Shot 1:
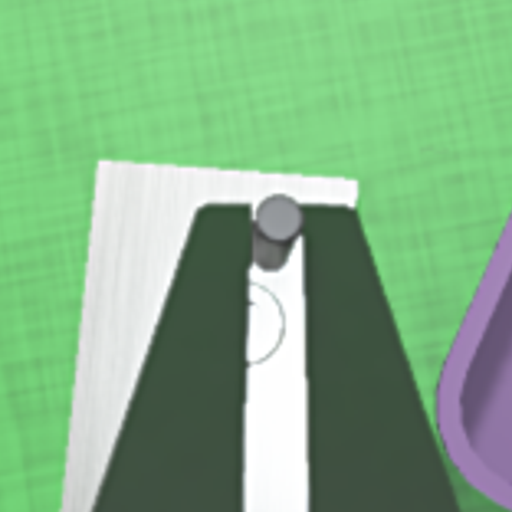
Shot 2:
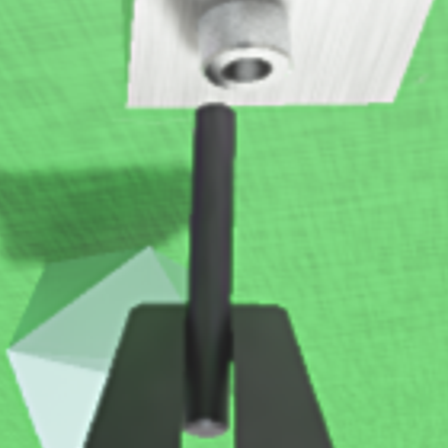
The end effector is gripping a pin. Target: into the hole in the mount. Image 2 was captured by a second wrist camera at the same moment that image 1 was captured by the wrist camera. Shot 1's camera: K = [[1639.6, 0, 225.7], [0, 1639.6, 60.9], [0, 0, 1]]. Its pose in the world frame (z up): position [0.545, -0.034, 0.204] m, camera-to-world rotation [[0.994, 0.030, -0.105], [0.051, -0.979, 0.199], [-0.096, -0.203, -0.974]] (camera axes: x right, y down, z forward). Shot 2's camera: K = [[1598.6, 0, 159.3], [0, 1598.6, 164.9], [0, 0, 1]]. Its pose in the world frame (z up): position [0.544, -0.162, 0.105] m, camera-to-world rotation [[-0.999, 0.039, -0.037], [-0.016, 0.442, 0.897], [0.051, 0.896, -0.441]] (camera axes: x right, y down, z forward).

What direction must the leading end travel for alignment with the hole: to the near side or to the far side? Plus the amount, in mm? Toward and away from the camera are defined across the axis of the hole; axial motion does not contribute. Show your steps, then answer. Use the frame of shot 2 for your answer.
Leading end at (215, 110), hole at (247, 70)
Gap along the axis ≈ 0.3 mm
Pushed straight in, it lands at (215, 107)
Its miss has a component of 34.8 px to the far side
Scale that way ≈ 4.81 px/mm
Offset = 34.8 / 4.81 = 7.2 mm
Answer: 7.2 mm to the near side
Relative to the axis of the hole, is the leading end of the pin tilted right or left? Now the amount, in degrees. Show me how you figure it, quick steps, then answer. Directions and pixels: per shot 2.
Leading end at (215, 110)
30 mm back along its center line: (206, 393)
If it were straight, that would be at (236, 393)
The difference has a component of 29.9 px left
At about 10.7 px/mm, that's 29.9 / 10.7 = 2.8 mm
Its back end leans asin(2.8 / 30) = 5° that way, so its leading end points right
Answer: 5 degrees right
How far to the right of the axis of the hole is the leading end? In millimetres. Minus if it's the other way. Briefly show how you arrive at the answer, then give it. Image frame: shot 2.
Leading end at (215, 110), hole at (247, 70)
Gap along the axis ≈ 0.3 mm
Pushed straight in, it lands at (215, 107)
Its miss has a component of 35.1 px left
Scale that way ≈ 10.04 px/mm
Offset = 35.1 / 10.04 = 3.5 mm
Answer: -3.5
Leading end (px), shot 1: (270, 252)
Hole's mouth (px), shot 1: (241, 322)
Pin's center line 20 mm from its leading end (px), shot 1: (275, 234)
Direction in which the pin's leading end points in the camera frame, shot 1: [0.00, 0.20, 0.98]
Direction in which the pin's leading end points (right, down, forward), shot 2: [0.04, -0.90, 0.44]
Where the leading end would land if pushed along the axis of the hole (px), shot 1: (270, 252)
